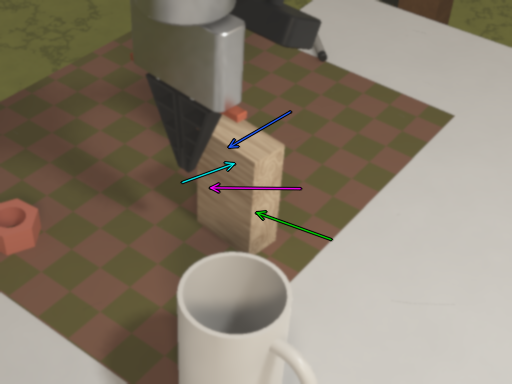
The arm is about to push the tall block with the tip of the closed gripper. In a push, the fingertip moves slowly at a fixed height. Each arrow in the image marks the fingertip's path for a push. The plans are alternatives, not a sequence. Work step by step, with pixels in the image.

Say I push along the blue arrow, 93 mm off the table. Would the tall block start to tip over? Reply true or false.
Center of mass: (238, 185)
Path: (290, 111) to (229, 147)
The push is 93 mm up, and the edge of the base is 16 mm past the center of mass.
Tipping takes table friction over about 0.2, and most tables have more.
Answer: true

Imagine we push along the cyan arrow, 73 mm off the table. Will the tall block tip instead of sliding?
Center of mass: (238, 185)
Path: (182, 182) to (234, 163)
The push is 73 mm up, and the edge of the base is 17 mm past the center of mass.
Tipping takes table friction over about 0.2, and most tables have more.
Answer: Yes.
